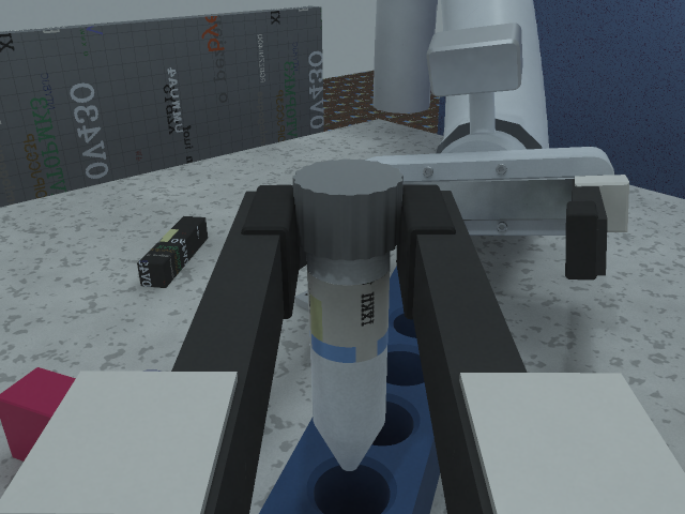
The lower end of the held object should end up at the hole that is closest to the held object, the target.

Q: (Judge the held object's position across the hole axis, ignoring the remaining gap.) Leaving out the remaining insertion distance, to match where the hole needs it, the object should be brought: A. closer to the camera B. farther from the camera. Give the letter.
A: A

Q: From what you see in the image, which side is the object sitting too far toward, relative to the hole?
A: The left
